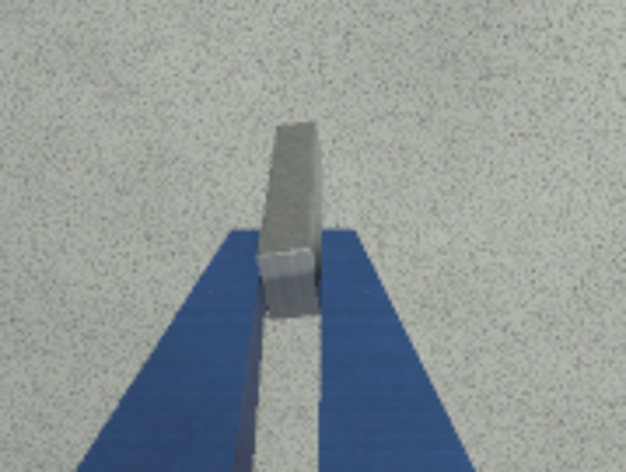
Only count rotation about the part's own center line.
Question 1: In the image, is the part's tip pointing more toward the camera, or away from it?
Away
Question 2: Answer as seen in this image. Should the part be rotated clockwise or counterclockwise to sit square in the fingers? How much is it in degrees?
Clockwise, 8 deg
